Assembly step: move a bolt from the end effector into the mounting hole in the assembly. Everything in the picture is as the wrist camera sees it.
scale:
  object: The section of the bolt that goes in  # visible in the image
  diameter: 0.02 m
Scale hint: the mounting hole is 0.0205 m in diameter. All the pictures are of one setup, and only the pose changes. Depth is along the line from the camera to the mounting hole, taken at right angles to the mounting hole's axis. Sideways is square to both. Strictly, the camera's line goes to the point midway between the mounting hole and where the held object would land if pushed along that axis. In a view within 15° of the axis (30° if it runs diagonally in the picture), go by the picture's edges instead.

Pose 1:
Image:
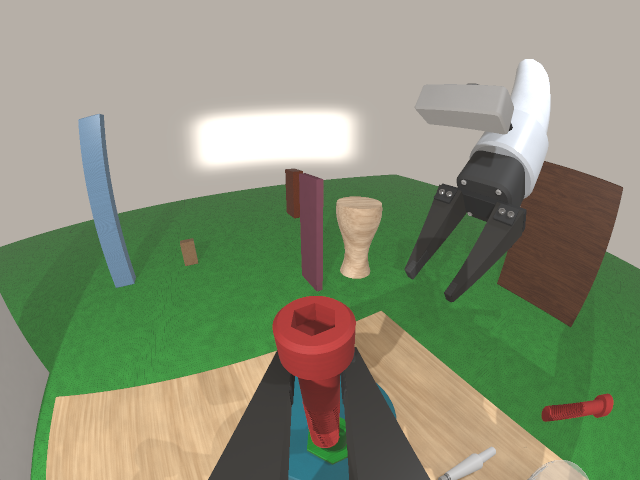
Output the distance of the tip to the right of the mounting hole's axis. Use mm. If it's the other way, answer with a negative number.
-5.8
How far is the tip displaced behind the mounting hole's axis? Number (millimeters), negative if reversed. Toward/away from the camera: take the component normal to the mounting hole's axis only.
0.2
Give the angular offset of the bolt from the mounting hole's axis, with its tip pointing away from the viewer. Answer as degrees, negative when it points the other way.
2
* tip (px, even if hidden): (325, 436)

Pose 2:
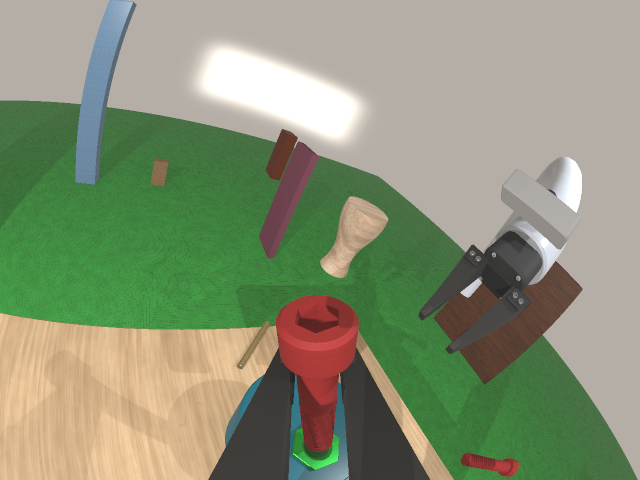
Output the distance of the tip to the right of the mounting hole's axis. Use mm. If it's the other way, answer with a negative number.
-5.9
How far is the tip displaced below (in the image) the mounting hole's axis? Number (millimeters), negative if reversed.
-0.2
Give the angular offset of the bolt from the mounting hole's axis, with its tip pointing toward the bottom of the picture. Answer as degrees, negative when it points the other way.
6
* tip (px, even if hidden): (318, 440)

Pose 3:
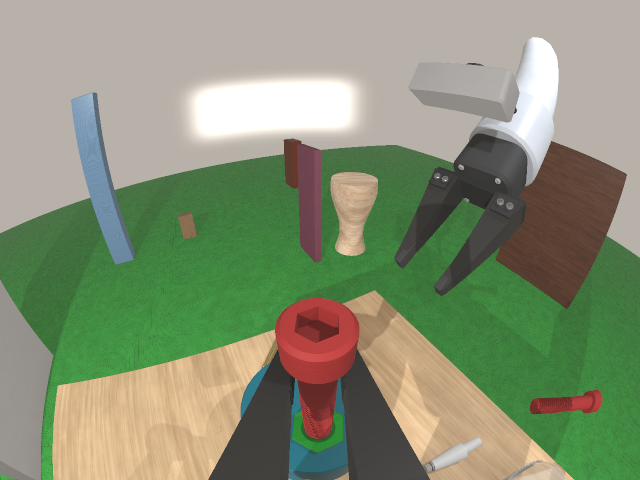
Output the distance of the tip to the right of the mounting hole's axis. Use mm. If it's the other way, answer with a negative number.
0.0
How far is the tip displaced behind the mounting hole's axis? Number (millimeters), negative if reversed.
-0.1
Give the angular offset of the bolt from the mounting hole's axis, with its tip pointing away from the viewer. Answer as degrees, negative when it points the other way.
0
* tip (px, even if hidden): (318, 427)

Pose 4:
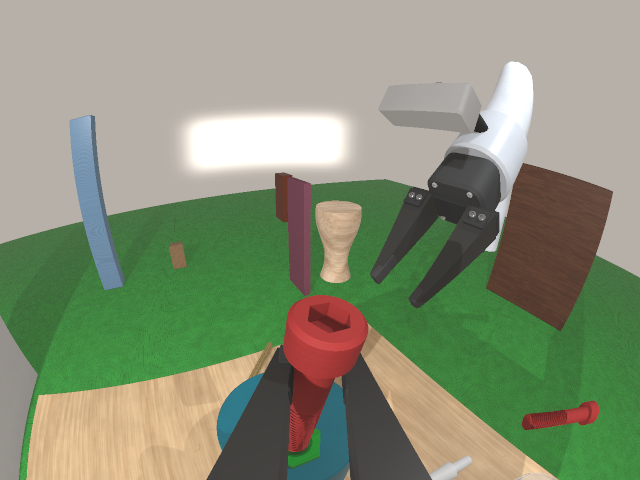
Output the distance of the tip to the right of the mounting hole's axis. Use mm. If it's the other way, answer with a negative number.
0.0
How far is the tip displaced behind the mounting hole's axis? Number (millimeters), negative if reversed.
0.0
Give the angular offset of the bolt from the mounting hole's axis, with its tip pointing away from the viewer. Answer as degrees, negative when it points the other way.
2
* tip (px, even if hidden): (294, 440)

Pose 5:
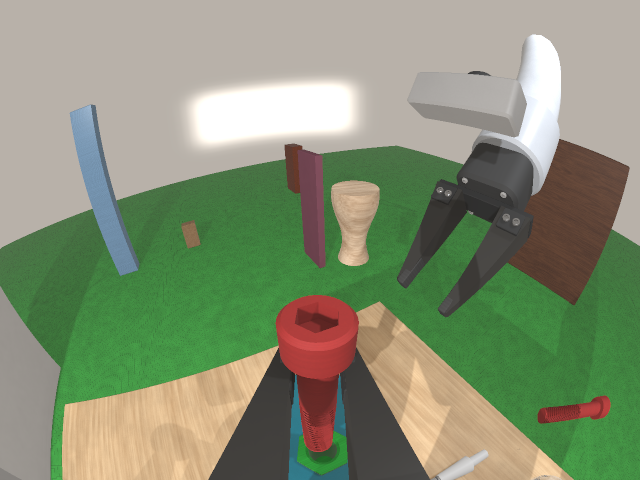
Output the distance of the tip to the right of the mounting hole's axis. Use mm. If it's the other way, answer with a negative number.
-2.7
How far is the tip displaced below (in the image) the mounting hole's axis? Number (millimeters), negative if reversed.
-4.3
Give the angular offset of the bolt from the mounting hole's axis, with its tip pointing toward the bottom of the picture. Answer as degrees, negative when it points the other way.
6
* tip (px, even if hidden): (318, 440)

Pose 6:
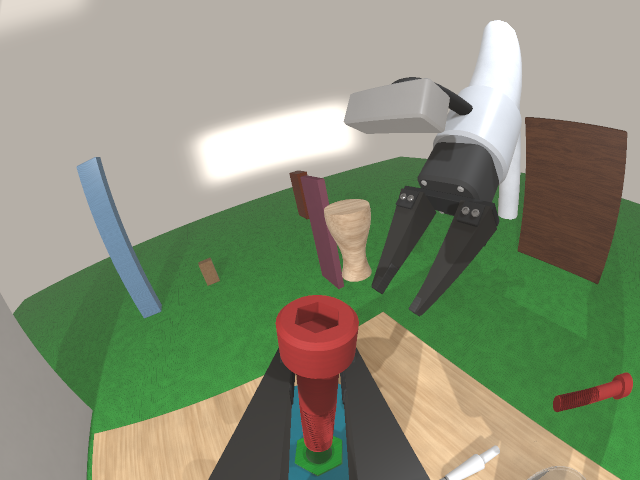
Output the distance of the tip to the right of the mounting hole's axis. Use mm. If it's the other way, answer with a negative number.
4.5
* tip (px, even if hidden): (318, 440)

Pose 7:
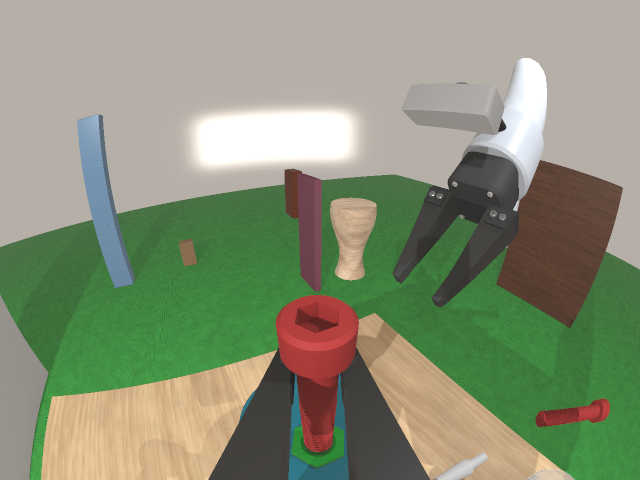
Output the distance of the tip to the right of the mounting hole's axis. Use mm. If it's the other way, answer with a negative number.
0.0
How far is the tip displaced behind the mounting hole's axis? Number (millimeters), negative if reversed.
0.0
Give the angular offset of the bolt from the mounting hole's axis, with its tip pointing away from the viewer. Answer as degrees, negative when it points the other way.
0
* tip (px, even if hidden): (318, 440)

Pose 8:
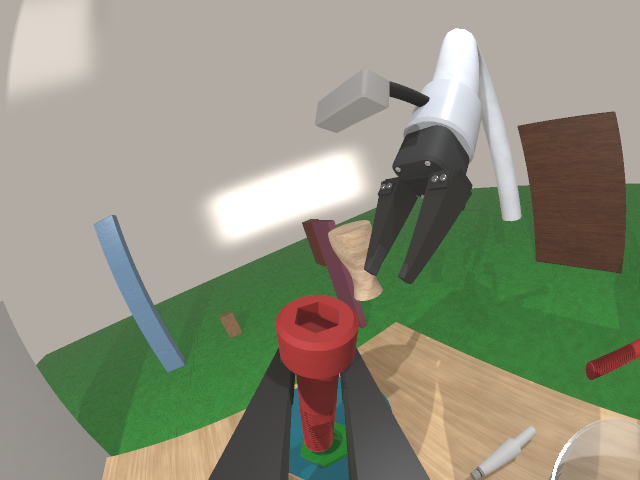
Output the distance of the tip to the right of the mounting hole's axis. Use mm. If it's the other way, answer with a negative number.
-3.8
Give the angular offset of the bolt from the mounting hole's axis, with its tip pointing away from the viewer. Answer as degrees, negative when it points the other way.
18
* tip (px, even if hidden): (318, 440)
